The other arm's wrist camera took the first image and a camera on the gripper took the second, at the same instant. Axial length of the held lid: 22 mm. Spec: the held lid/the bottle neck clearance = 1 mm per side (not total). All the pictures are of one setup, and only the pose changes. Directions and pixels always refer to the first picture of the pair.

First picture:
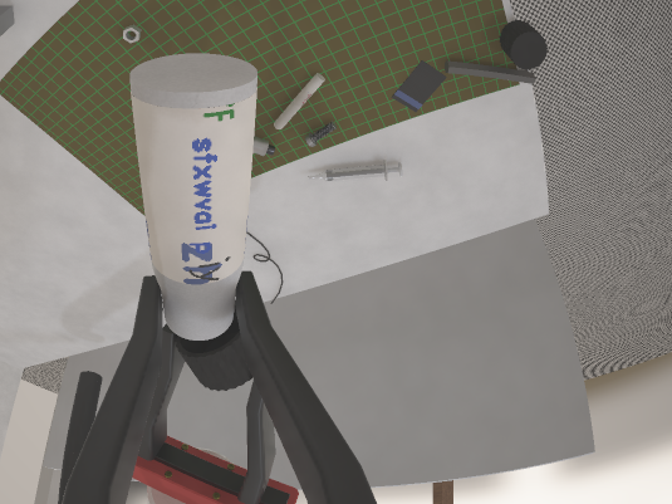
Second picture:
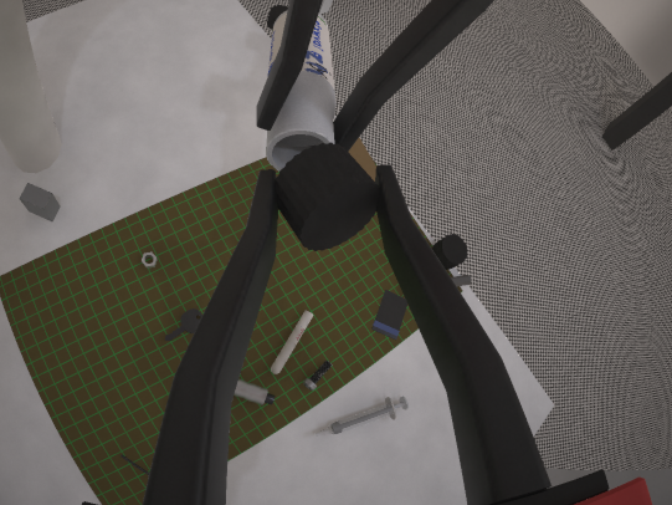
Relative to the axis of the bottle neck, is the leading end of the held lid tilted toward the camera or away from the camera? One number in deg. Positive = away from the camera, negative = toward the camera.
14.7
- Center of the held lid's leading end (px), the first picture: (211, 327)

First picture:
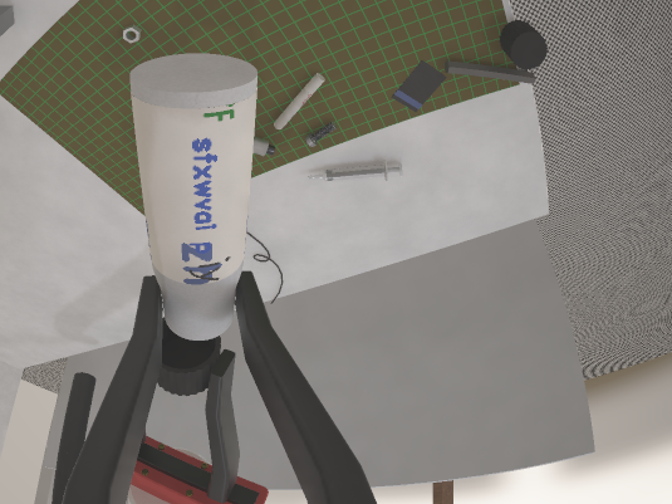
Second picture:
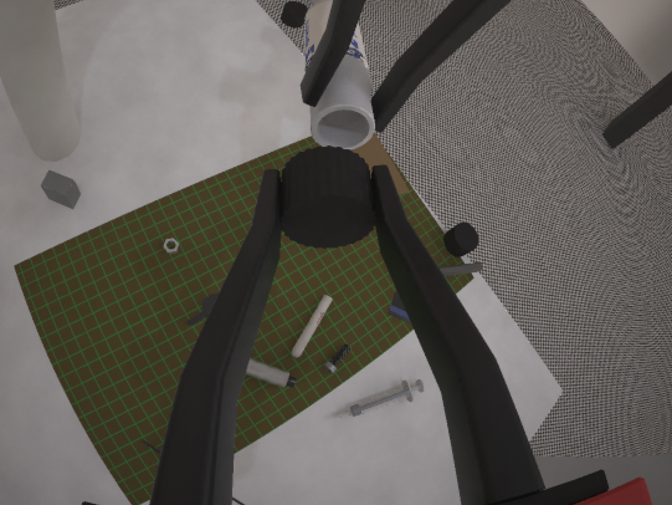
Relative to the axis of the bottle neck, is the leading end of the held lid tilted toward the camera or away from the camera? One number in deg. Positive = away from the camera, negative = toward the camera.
0.0
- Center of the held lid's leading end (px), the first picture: (183, 340)
